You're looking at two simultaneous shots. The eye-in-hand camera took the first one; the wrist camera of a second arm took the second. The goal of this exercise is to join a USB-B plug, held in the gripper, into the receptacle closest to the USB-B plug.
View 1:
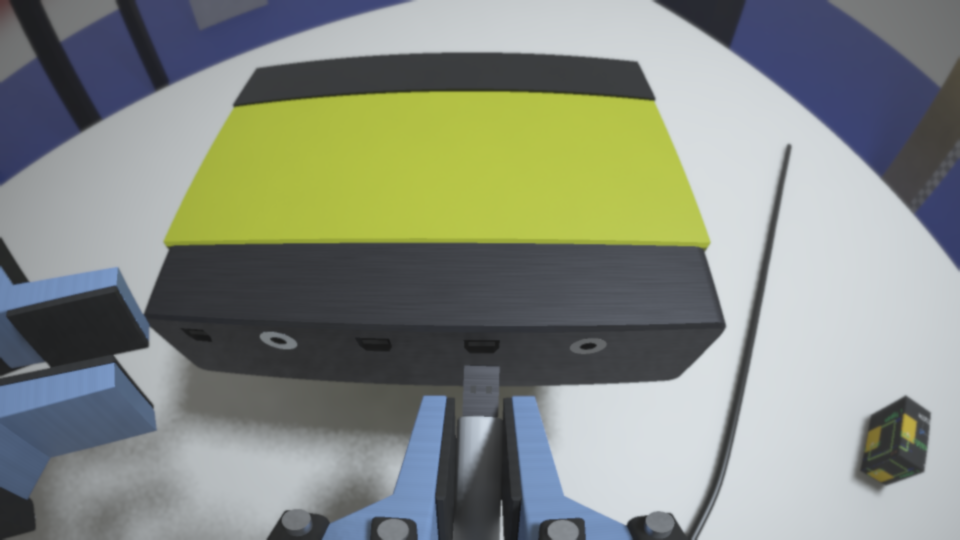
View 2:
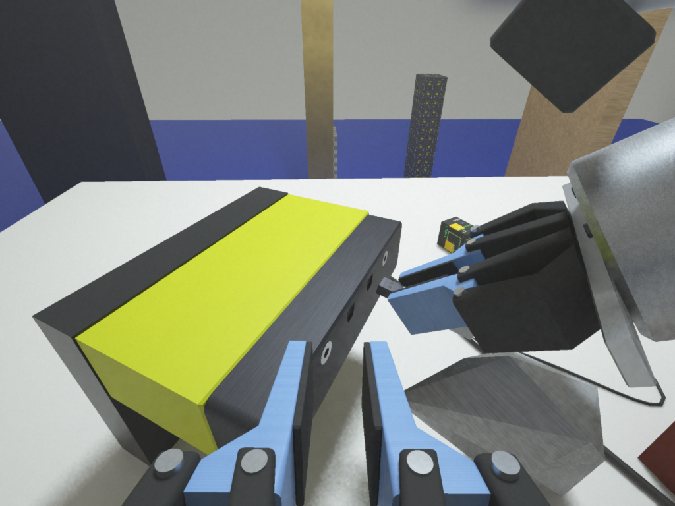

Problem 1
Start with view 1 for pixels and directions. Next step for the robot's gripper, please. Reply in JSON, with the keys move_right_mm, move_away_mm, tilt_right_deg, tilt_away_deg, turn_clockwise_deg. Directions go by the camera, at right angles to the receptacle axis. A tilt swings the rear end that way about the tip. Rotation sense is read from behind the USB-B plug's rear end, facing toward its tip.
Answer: {"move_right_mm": 0.0, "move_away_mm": 0.0, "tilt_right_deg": 2, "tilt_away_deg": -10, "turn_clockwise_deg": 0}
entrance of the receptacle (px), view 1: (481, 346)
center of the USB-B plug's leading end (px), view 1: (481, 368)
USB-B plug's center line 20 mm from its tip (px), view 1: (479, 452)
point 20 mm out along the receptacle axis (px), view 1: (481, 427)
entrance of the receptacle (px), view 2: (369, 282)
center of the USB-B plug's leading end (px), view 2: (379, 285)
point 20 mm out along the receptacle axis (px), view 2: (405, 293)
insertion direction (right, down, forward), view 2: [-0.90, -0.24, 0.35]
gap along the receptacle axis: 5.5 mm
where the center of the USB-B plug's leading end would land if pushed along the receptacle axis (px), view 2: (369, 282)
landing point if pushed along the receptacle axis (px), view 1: (481, 347)
